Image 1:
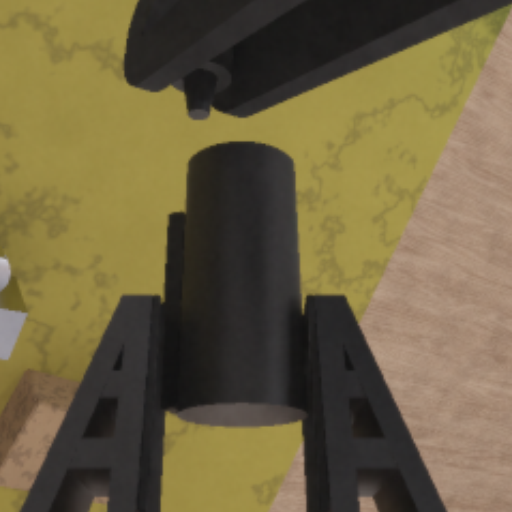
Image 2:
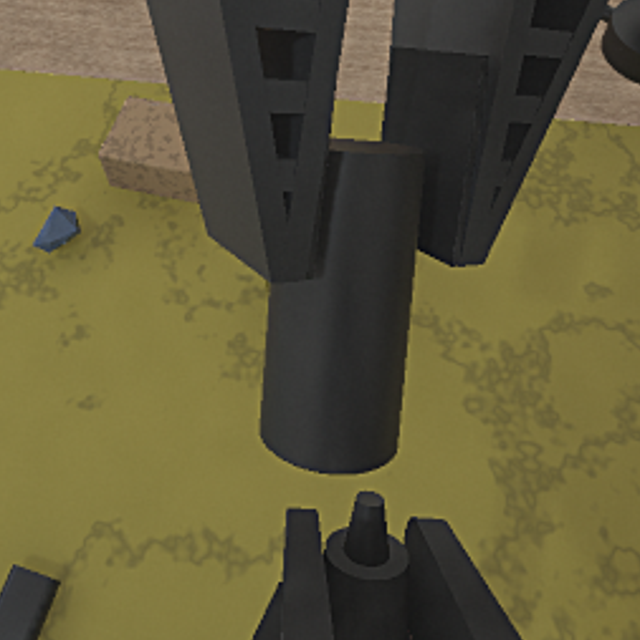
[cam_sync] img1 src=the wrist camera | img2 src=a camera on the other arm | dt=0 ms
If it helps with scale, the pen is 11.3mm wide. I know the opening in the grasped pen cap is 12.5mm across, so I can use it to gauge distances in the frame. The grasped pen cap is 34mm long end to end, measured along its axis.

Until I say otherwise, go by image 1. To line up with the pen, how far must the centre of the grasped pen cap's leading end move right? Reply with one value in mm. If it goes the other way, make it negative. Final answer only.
-6.5

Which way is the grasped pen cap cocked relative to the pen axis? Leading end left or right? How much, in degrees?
0°

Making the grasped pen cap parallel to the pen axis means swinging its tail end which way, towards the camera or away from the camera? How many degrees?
2° away

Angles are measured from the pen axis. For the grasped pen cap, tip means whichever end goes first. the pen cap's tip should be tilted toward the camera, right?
yes
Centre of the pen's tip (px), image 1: [198, 114]
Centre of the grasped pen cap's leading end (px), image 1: [240, 166]
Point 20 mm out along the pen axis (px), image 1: [195, 237]
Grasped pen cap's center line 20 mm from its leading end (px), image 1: [241, 299]
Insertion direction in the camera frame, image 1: [0.00, -0.85, 0.53]
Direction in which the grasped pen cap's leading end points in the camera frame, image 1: [0.00, -0.83, 0.56]
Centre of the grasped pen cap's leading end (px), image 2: [327, 437]
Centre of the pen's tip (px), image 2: [370, 498]
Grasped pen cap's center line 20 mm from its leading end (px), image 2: [341, 270]
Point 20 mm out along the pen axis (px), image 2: [380, 338]
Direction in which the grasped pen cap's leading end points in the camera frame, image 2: [-0.07, 0.99, 0.10]
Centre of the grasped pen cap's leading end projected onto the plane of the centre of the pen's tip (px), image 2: [323, 509]
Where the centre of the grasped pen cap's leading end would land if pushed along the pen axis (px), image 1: [240, 115]

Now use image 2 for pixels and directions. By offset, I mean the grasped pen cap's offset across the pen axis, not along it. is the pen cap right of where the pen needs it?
no
